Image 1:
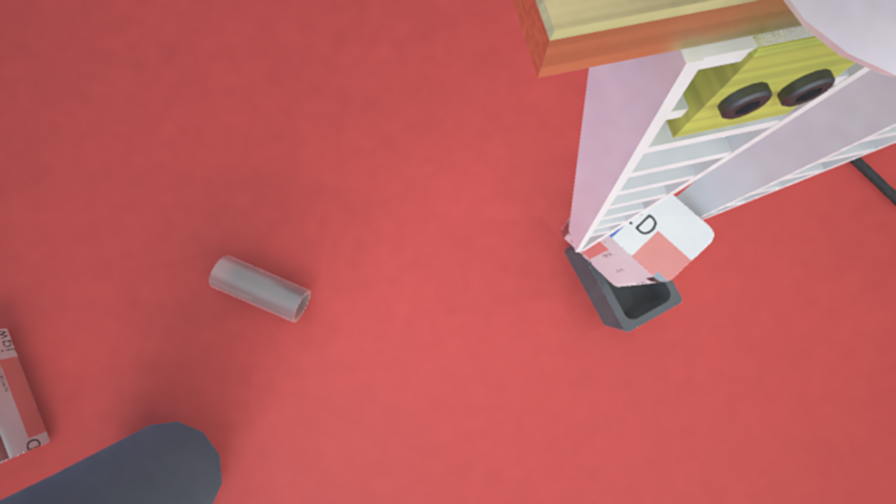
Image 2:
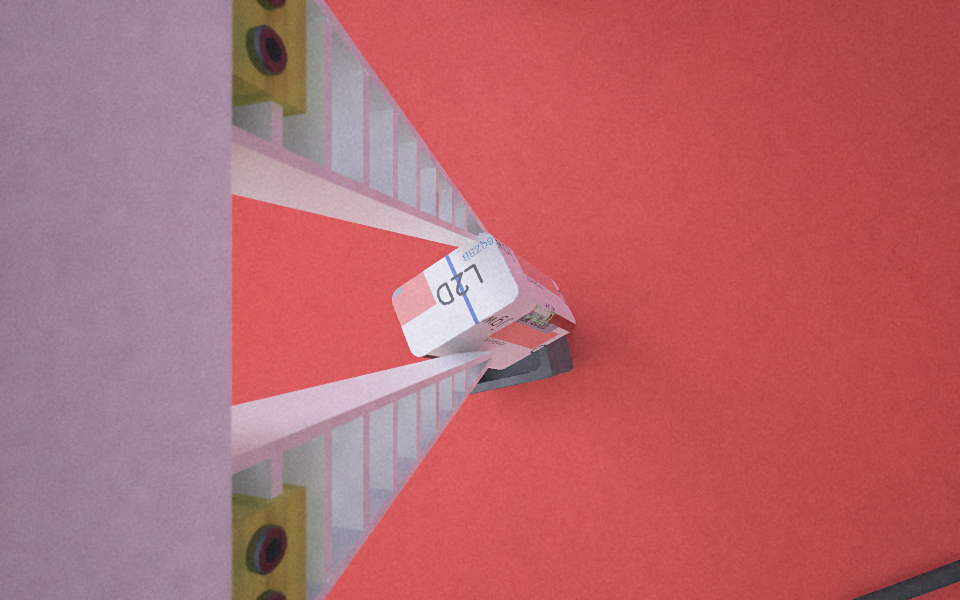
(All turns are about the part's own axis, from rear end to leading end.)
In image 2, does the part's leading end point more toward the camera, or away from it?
Away

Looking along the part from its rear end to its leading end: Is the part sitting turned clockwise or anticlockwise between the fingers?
Anticlockwise
